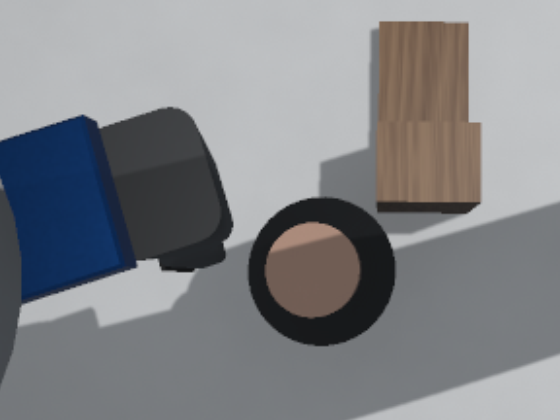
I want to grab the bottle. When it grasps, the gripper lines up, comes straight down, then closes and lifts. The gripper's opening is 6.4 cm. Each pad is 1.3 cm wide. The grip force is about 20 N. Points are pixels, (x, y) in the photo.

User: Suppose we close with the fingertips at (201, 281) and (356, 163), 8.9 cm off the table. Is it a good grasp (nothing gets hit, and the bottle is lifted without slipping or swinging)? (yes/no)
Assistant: no
